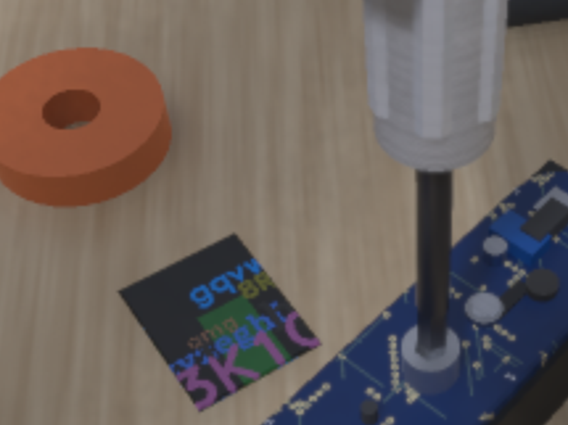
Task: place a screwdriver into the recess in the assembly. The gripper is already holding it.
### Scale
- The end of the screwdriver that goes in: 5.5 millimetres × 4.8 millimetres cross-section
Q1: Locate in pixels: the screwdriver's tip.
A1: [432, 338]
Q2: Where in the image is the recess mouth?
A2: [430, 346]
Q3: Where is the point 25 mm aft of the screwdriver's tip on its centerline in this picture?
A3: [433, 249]
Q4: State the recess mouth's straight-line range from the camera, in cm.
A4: 19.8 cm
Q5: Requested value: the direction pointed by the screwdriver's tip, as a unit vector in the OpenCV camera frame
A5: [-0.03, 0.58, 0.81]
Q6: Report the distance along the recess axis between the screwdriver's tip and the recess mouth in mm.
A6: 1.6 mm
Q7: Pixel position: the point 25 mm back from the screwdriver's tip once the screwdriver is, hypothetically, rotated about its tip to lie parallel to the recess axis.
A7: [433, 249]
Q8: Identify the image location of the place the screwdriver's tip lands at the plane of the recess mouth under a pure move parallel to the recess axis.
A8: [432, 344]
